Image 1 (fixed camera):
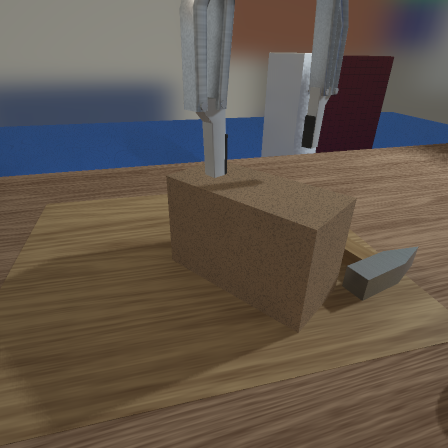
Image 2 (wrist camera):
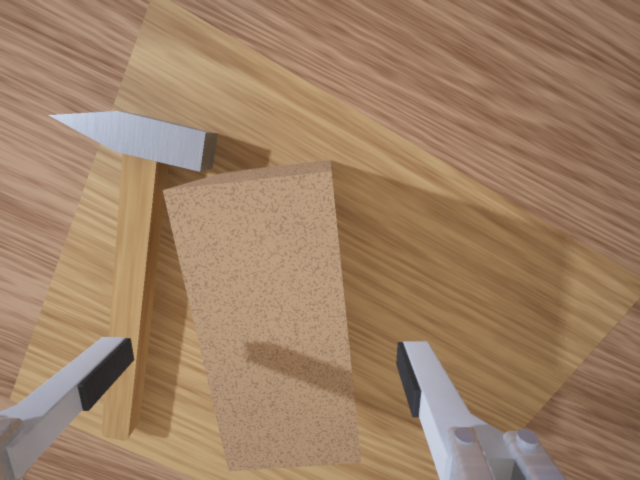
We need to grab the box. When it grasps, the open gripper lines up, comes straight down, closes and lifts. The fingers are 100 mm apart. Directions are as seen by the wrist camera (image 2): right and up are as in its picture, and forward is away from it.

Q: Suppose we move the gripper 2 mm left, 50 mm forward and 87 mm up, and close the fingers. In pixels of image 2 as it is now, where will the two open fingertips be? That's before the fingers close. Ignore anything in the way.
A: (181, 154) and (371, 154)

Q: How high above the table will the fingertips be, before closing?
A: 50 mm

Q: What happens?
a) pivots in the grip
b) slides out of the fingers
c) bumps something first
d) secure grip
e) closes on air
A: b

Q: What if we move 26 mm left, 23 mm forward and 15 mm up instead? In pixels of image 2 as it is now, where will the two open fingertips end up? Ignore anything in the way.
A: (103, 300) and (327, 302)

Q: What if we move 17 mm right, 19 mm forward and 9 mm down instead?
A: (195, 356) and (425, 360)

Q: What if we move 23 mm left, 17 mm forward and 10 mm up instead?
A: (101, 314) and (333, 317)

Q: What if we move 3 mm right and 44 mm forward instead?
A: (186, 321) and (383, 324)
